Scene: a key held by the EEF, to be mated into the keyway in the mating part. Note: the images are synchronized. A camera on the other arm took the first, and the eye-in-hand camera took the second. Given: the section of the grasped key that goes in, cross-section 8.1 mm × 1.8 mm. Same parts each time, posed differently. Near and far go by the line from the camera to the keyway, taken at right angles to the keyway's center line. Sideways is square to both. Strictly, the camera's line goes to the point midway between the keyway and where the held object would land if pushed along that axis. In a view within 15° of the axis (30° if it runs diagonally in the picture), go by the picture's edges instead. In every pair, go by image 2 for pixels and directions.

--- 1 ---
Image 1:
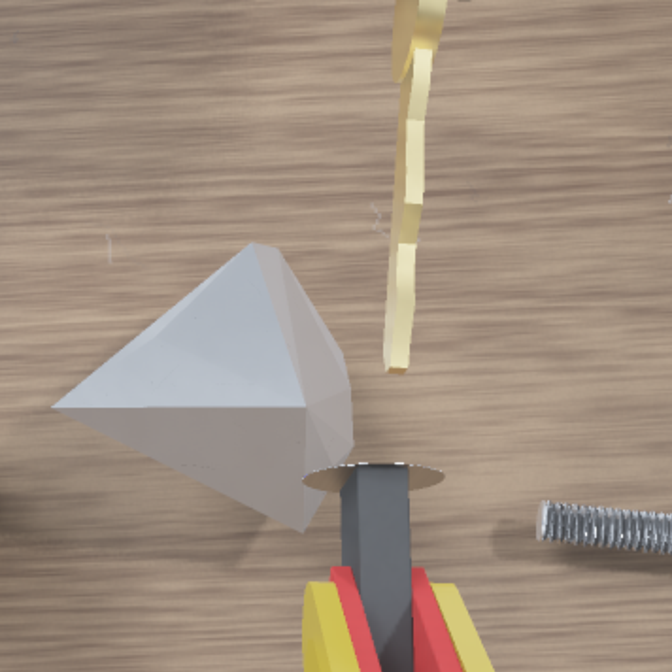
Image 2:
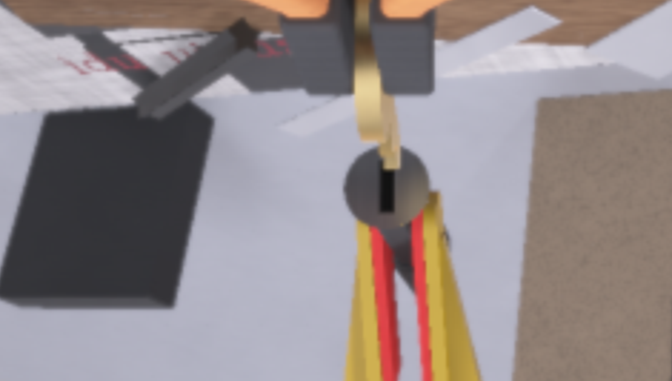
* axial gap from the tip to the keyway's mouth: 11.5 mm

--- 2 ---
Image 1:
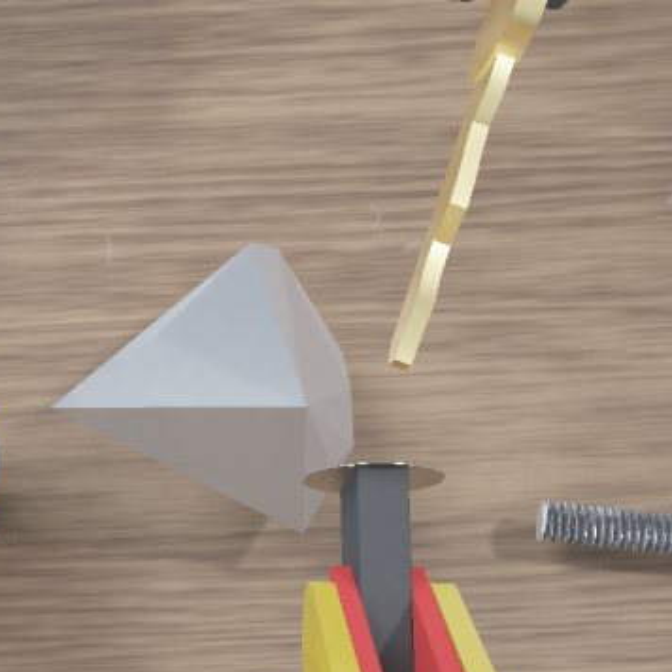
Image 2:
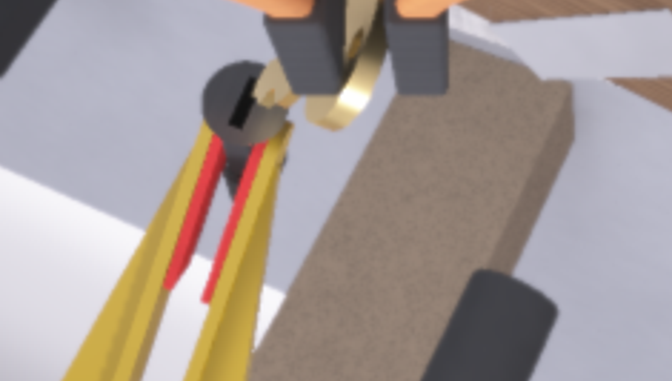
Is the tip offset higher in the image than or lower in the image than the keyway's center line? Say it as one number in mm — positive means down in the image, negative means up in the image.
1.1
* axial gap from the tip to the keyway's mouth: 11.8 mm

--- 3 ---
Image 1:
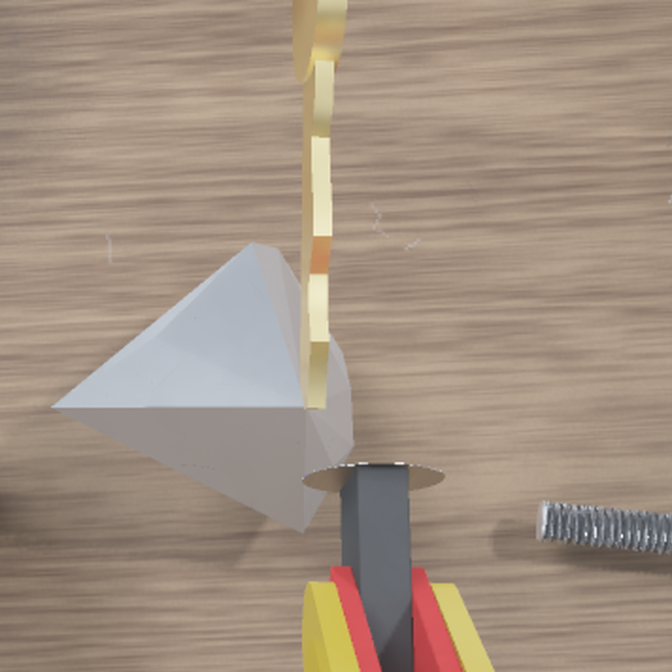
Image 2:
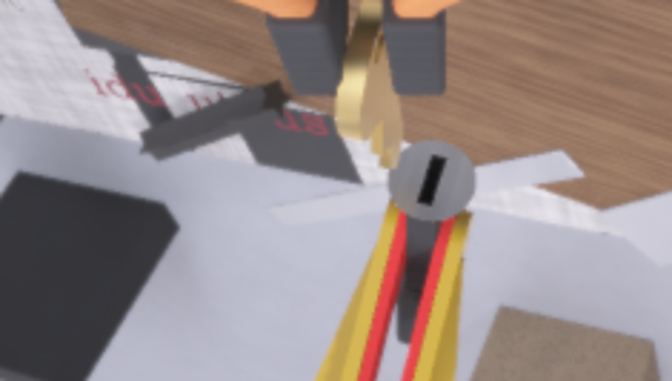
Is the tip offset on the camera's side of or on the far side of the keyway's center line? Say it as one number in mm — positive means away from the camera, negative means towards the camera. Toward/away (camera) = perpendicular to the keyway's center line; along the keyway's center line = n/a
-0.2
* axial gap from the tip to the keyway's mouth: 6.7 mm

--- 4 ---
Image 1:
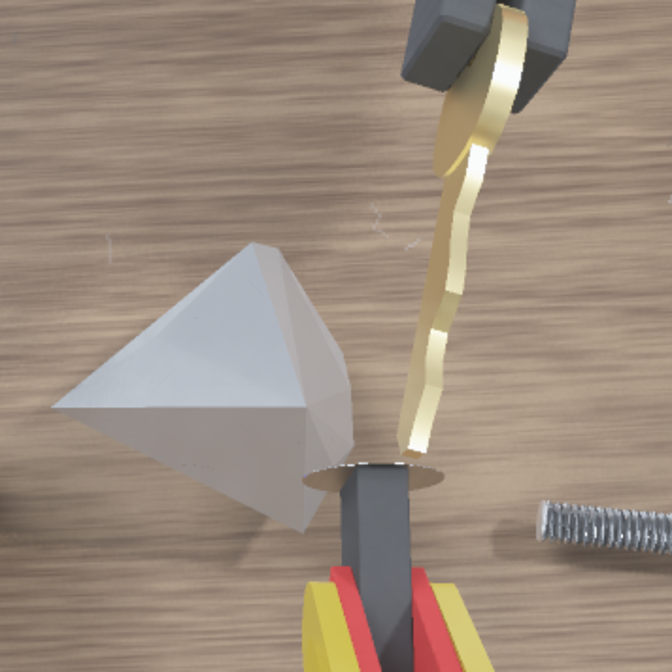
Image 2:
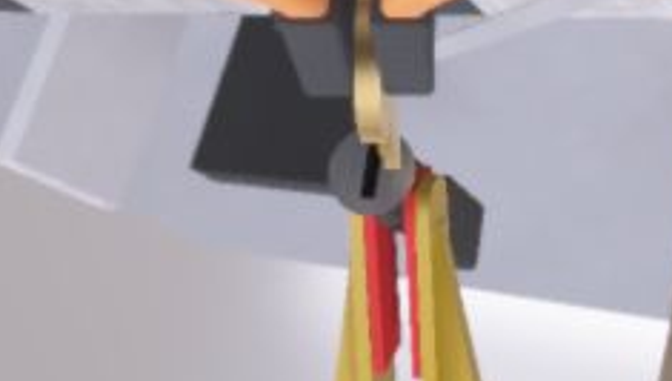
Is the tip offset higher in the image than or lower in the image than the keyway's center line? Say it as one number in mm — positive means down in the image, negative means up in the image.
-0.7
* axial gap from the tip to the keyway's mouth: 3.0 mm

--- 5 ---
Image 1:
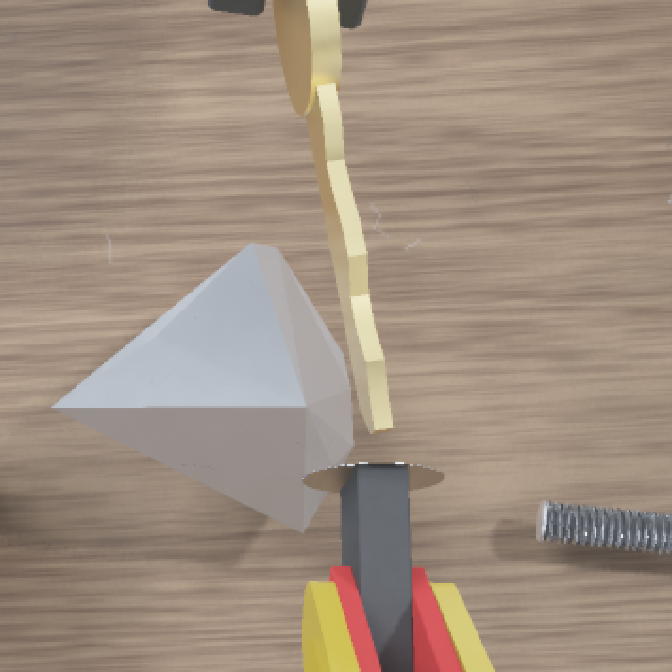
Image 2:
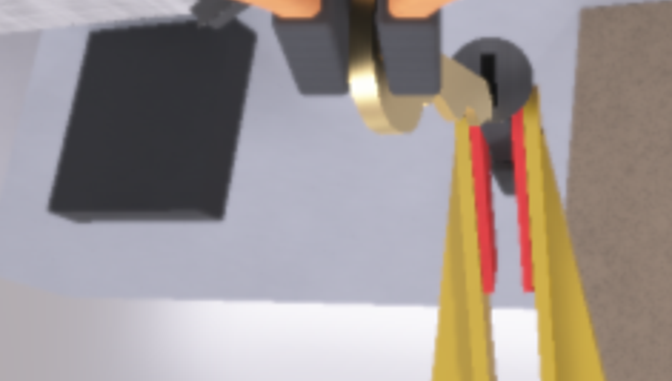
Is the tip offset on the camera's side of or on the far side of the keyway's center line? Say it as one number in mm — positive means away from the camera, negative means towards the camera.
-5.6
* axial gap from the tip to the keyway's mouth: 3.4 mm

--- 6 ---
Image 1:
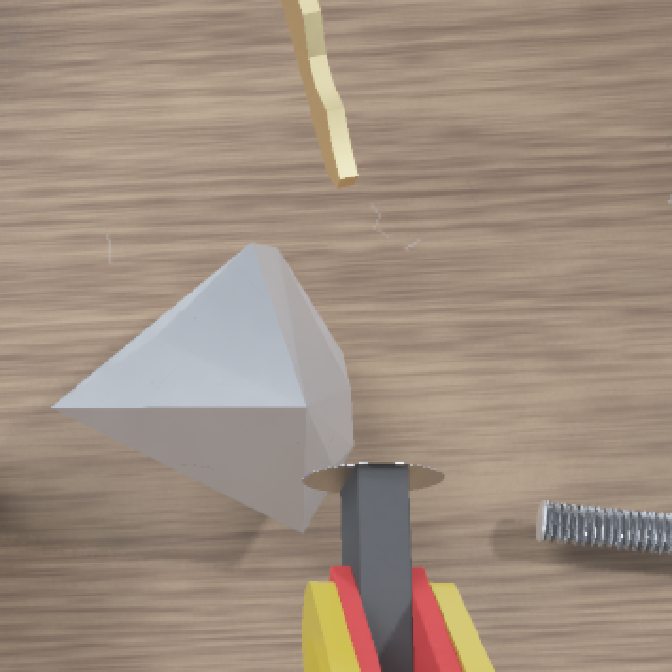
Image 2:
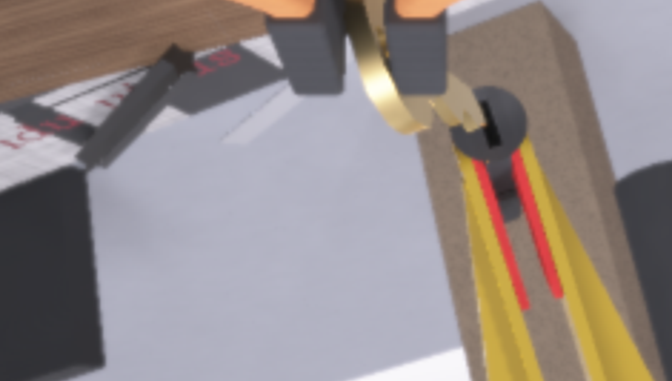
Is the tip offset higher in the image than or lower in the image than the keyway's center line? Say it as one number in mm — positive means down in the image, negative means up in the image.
6.8
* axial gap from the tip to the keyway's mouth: 28.8 mm
